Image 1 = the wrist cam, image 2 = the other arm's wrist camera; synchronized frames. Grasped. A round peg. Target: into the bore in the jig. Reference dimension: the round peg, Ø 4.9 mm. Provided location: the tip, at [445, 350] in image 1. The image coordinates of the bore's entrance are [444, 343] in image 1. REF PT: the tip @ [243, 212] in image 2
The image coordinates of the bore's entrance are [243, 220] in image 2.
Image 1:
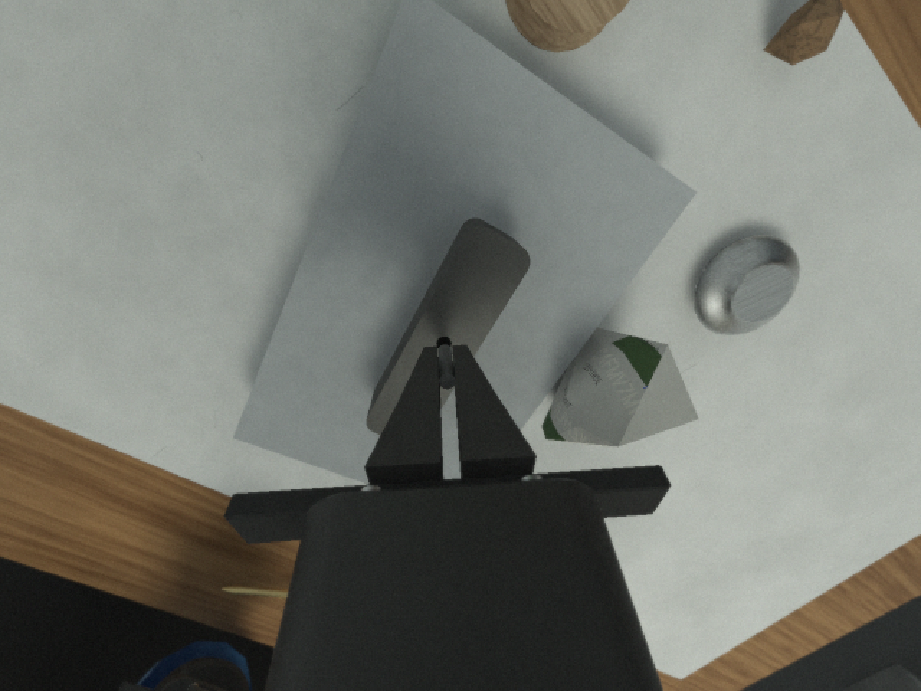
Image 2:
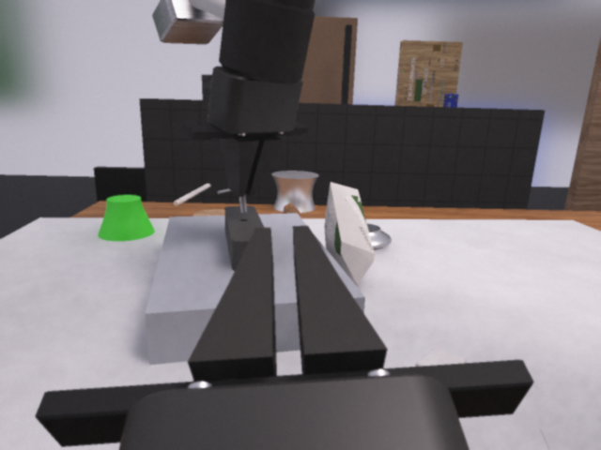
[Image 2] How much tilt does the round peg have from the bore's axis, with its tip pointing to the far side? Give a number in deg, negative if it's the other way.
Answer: -7.9
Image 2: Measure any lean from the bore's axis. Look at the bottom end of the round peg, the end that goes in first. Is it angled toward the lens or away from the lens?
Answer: toward
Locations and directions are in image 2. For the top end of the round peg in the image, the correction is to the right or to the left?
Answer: right
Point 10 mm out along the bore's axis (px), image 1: [444, 355]
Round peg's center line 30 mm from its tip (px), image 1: [447, 380]
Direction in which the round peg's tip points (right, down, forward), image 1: [-0.06, -0.27, 0.96]
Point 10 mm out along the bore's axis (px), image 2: [243, 207]
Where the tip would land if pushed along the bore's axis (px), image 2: [244, 220]
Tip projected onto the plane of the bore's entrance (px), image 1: [444, 343]
